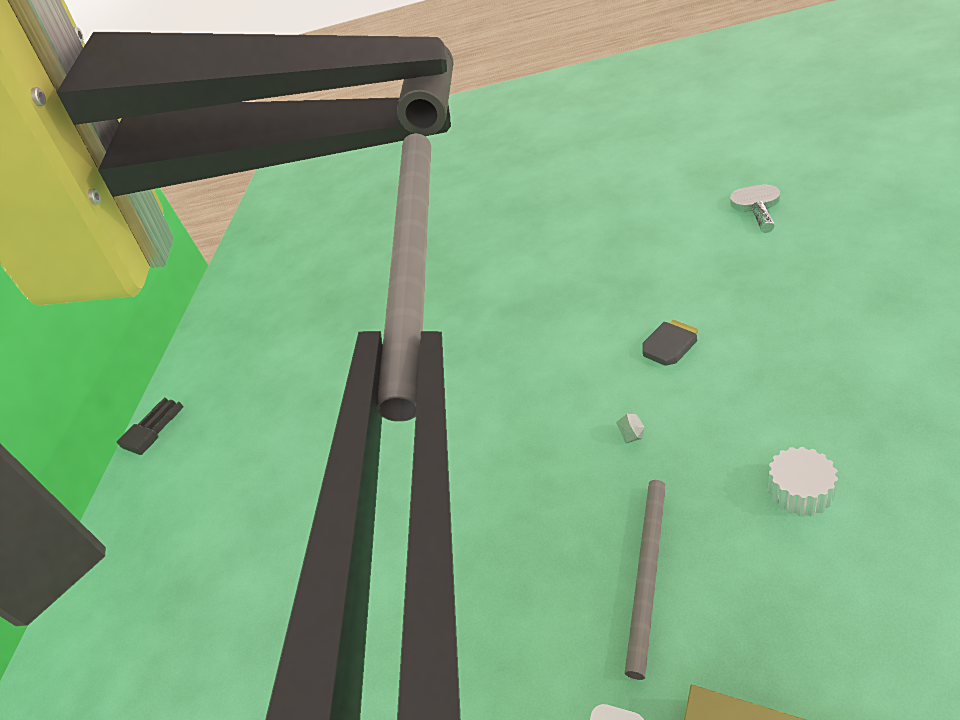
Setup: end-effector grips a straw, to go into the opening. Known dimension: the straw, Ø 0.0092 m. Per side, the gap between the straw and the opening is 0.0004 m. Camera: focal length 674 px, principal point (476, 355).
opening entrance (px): (421, 114)
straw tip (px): (416, 146)
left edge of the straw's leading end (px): (402, 143)
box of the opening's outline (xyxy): [405, 99, 437, 128]
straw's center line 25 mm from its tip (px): (413, 194)
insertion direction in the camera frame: [0.04, -0.75, 0.66]
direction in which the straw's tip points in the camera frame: [-0.02, -0.76, 0.65]
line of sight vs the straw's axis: 32°
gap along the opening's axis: 5.5 mm
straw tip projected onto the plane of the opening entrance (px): (418, 137)
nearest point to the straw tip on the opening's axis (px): (419, 123)

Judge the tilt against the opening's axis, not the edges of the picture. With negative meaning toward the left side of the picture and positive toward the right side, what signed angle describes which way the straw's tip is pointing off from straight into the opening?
-3°

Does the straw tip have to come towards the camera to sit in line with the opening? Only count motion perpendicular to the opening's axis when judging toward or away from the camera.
yes
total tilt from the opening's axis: 4°
